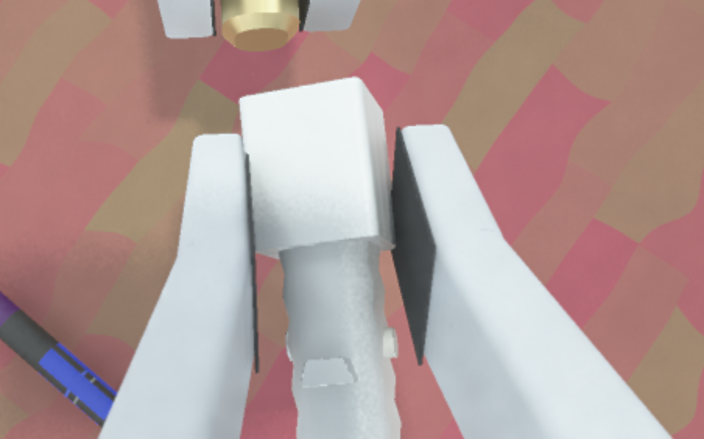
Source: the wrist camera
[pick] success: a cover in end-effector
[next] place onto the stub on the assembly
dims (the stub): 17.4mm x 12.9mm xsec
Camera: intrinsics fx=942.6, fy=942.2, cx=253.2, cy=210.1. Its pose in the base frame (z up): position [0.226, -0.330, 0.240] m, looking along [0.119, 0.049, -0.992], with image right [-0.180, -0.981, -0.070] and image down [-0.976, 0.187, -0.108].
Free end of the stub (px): (261, 40)
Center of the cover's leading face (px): (314, 104)
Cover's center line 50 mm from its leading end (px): (347, 407)
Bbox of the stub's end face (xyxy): [234, 28, 287, 51]
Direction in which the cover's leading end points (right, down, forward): [-0.10, -0.98, 0.16]
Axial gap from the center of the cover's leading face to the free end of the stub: 11 mm
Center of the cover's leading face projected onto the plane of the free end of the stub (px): (309, 37)
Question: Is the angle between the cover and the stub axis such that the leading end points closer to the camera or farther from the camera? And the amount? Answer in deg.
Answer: Farther, 3°
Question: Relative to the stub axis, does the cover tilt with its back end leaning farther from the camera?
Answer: No
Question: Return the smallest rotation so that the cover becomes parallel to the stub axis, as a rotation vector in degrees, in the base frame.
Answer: [0, -3, -2]
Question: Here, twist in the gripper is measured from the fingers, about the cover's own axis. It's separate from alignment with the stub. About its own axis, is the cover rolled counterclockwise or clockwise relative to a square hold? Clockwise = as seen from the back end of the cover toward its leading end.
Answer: Counterclockwise
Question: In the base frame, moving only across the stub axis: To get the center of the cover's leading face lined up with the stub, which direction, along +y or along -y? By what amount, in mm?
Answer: +y, 8 mm
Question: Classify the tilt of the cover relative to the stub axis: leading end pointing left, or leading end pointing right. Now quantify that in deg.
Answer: Left, 2°
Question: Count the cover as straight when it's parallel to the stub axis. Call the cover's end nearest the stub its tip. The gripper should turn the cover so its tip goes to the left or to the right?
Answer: So the tip goes to the right.
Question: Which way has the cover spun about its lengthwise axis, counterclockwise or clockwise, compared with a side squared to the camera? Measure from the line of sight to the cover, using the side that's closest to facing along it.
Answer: Counterclockwise
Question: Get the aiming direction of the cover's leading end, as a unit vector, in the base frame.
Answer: [1.00, -0.08, -0.04]
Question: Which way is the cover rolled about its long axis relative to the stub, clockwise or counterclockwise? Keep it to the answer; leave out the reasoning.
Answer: Counterclockwise
